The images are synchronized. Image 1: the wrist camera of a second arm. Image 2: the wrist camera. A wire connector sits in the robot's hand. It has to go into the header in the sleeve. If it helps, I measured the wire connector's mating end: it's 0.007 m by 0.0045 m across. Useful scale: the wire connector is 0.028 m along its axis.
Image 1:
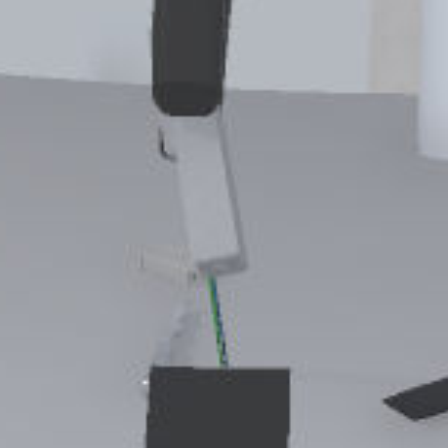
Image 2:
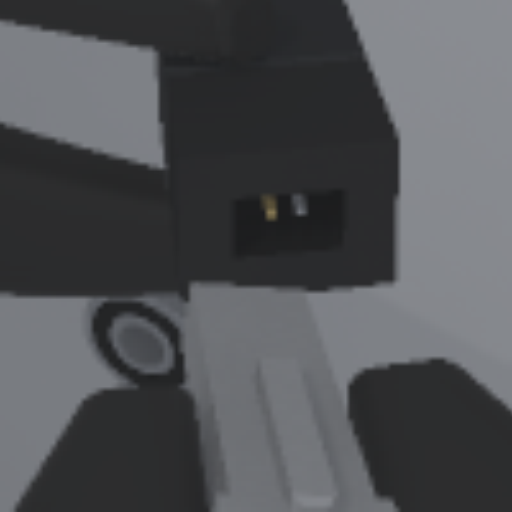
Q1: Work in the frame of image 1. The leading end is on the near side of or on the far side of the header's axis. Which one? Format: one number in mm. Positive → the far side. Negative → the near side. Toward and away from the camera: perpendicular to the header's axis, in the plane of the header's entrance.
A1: -4.2

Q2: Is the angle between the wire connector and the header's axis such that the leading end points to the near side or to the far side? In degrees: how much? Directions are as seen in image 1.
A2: 0 degrees

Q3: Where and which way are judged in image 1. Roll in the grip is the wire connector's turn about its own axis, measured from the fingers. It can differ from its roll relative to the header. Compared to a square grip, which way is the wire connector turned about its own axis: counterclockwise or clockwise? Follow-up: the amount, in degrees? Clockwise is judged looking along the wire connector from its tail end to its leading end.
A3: 10 degrees clockwise

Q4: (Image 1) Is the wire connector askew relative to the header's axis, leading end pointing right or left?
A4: right

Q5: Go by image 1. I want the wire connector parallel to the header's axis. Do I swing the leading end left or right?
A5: left

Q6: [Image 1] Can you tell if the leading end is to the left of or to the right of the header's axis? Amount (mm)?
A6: 0.3 mm left

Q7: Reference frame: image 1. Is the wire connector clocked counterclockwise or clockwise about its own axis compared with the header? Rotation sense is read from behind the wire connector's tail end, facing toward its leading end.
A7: clockwise

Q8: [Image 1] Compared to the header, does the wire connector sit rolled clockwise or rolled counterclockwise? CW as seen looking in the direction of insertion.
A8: clockwise

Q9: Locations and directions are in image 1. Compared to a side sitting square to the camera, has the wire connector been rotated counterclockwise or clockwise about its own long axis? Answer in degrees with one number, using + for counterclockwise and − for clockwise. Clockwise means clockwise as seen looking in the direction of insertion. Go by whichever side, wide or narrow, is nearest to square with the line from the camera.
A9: -7
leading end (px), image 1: [221, 267]
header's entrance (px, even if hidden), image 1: [219, 378]
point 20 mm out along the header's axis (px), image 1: [226, 192]
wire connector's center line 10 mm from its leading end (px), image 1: [206, 174]
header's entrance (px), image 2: [289, 224]
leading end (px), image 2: [242, 315]
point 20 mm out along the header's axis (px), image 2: [332, 403]
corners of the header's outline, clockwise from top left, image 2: [232, 199], [344, 189], [344, 248], [233, 258]
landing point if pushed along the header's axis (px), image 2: [226, 226]
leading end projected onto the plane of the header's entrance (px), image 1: [217, 372]

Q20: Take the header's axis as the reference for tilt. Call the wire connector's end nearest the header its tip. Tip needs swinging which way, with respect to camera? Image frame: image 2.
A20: Toward the camera.

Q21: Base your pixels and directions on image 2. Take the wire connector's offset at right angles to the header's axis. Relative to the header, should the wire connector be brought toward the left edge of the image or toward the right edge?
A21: It should be brought toward the right edge.

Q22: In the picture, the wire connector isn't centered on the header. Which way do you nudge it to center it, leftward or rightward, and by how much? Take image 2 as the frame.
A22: Rightward, 4.1 mm
